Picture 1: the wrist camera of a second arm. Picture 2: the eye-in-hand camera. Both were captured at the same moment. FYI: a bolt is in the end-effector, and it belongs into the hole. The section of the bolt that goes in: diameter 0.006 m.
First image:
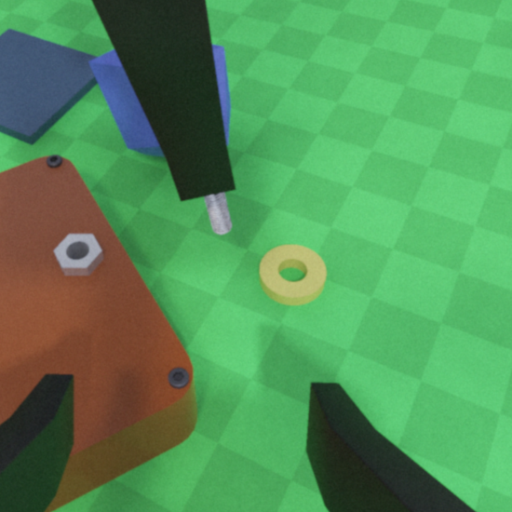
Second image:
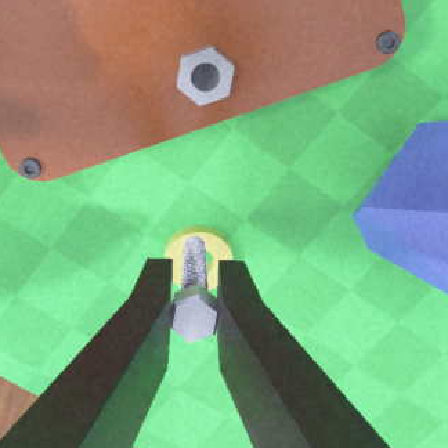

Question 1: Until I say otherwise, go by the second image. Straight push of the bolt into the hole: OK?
No. Tilt the bolt's tail end 8° away from the viewer, pivoting on its tip. Shift the bolt 7.0 mm to the right and 43.5 mm toward the viewer. Then guide it straight in.
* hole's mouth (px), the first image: (77, 250)
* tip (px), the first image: (222, 226)
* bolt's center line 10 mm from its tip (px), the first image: (216, 205)
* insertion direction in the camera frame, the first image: [0.07, 0.64, 0.77]
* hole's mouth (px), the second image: (205, 77)
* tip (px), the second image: (194, 246)
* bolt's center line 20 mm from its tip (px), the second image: (194, 280)
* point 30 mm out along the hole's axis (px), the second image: (213, 115)
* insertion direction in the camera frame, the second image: [-0.01, -0.33, 0.94]
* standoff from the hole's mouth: 4.7 mm
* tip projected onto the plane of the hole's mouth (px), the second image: (194, 237)
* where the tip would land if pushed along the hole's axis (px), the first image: (222, 236)
